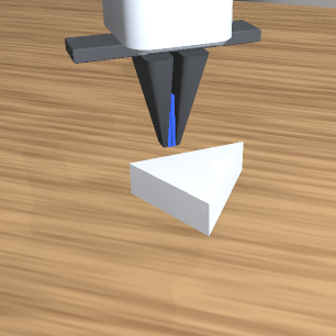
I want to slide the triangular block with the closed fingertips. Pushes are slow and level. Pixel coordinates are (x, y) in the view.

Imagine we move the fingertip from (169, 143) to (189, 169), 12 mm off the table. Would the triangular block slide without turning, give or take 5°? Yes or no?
Yes

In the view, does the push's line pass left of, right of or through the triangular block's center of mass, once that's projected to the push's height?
Through it

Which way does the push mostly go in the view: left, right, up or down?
down
